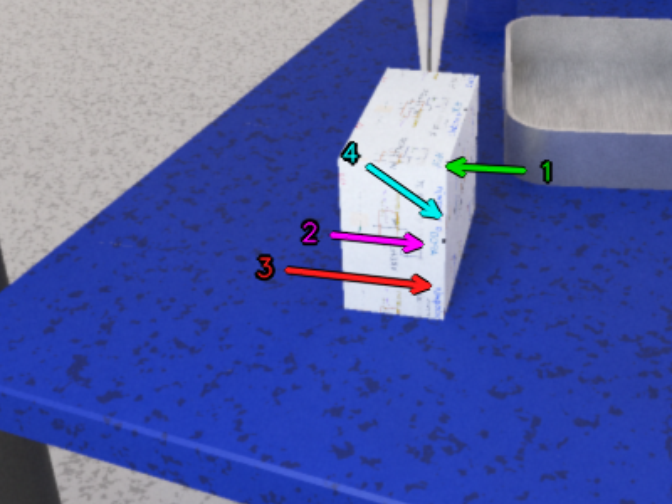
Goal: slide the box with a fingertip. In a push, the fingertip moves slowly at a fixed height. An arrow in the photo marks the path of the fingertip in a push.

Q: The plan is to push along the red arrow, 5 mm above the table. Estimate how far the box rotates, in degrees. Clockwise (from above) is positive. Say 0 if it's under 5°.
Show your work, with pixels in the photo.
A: The push goes from [287, 270] to [427, 285].
In the photo, it goes mostly right.
The center of mass is at [414, 187]. Projected to the push's height, it's at [414, 247].
The push's line passes below the center of mass.
Pushing right, below the center of mass, turns it counterclockwise.
Answer: -42
